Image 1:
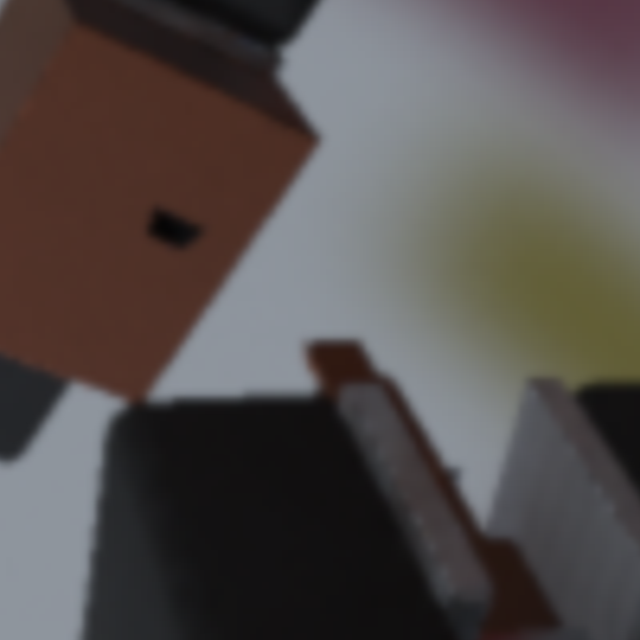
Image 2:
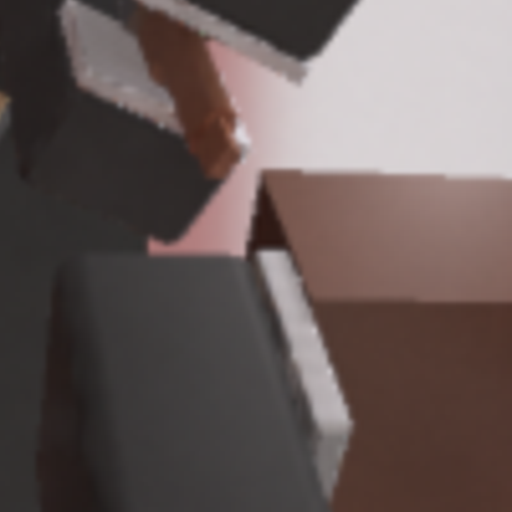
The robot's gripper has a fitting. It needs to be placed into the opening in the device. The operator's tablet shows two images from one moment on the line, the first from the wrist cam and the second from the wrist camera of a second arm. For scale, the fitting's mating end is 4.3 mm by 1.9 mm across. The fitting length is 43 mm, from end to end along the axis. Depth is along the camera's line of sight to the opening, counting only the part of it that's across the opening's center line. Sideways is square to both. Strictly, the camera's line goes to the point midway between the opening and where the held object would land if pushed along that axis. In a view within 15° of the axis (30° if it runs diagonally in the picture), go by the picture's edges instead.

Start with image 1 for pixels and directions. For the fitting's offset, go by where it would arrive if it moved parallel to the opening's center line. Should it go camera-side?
No.

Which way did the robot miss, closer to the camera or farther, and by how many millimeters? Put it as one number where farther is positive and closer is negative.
-3.7 mm

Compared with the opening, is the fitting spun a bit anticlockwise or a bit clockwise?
anticlockwise

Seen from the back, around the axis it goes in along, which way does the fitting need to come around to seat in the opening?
Clockwise

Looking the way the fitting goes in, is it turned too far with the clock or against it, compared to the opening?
Against it

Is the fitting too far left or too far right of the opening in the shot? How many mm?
Right, 6.2 mm
